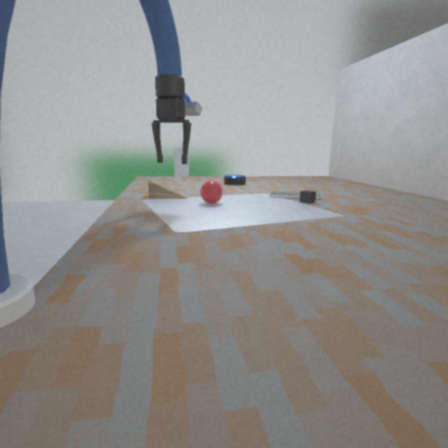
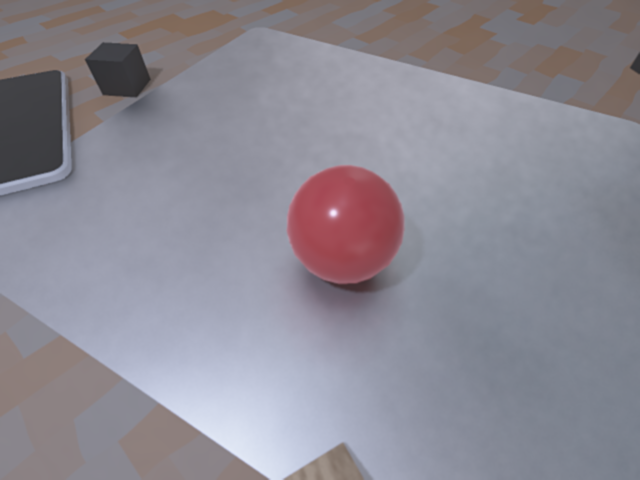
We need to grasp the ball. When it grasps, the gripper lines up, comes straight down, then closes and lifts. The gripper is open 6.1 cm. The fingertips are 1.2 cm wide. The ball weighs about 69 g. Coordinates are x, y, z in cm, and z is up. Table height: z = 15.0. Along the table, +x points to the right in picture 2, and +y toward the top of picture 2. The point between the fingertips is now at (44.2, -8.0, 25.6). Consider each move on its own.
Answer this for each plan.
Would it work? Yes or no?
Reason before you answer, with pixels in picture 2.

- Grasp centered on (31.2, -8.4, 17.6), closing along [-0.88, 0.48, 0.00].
Open fingertips: (263, 247) and (374, 299)
Their height above the table: 2.6 cm
Way in: clear.
The fingers overlap it by 2.1 cm from their tips.
They meet a corner or a slope.
That's too steep for friction to hold.
Answer: No

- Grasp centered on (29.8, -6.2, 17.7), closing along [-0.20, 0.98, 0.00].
Open fingertips: (281, 194) and (299, 285)
Their height above the table: 2.7 cm
Way in: clear.
The fingers overlap it by 2.2 cm from their tips.
They only catch its edge, so the first finger pushes it aside.
Answer: No
